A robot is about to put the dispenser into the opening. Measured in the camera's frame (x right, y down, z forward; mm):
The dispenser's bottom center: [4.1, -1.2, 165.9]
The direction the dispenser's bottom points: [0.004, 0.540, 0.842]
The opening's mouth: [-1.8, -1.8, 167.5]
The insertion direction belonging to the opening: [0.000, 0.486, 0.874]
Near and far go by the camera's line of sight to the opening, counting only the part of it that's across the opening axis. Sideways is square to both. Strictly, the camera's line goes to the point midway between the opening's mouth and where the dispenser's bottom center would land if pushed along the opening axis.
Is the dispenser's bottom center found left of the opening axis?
No
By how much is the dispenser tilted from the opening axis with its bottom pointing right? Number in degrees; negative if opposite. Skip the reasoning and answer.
0
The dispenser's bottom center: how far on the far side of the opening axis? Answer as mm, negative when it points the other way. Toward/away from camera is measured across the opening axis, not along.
-1.3
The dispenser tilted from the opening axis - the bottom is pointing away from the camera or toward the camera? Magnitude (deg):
Toward, 4°
